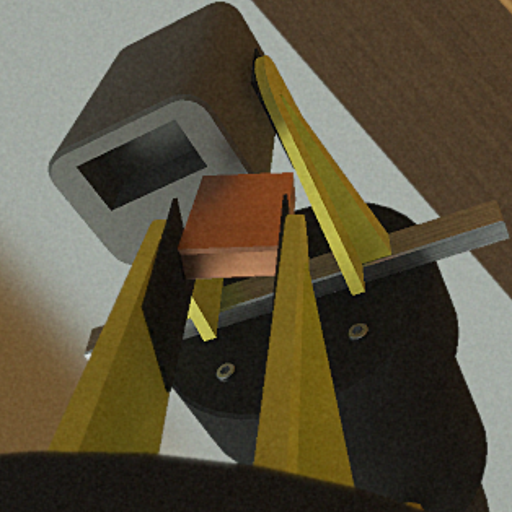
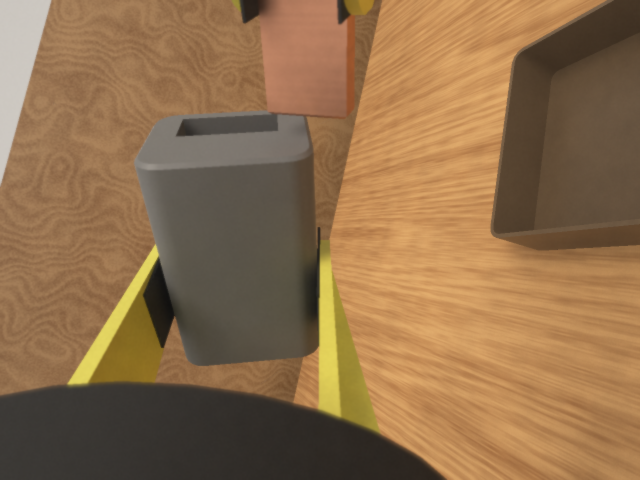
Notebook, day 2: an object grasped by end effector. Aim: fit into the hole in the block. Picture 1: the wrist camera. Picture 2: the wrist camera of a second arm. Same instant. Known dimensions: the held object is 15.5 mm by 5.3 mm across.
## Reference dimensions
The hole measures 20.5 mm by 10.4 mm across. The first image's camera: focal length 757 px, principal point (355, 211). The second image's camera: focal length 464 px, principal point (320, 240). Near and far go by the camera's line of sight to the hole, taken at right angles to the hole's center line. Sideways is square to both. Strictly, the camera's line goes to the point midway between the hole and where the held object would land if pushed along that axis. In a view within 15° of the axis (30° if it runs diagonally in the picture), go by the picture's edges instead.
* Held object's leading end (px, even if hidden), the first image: (250, 186)
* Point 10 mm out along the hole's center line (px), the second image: (222, 76)
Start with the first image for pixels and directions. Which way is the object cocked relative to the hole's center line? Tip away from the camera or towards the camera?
Away
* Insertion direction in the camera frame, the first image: [-0.03, -0.54, 0.84]
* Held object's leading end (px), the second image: (311, 113)
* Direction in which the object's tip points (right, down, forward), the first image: [-0.01, -0.51, 0.86]
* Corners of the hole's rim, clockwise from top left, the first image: (75, 166), (175, 119), (207, 166), (111, 211)
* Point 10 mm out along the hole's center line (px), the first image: (129, 196)
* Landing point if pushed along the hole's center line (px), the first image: (252, 172)
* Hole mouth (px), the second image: (228, 124)
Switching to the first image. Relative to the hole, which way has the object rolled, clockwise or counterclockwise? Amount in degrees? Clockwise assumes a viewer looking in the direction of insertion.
Clockwise, 23.8°
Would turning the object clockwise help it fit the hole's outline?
No.
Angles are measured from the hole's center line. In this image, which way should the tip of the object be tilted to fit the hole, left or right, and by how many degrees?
Left, 1.8 degrees
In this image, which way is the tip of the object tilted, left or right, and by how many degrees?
Right, 1.8 degrees
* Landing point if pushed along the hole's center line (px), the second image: (311, 137)
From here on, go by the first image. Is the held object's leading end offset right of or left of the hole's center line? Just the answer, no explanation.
Right
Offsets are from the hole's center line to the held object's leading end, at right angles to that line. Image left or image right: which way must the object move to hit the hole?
Image left
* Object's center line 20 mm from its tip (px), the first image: (235, 249)
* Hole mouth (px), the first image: (142, 166)
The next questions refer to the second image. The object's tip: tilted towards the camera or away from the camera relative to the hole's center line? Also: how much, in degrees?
Towards, 2.4°
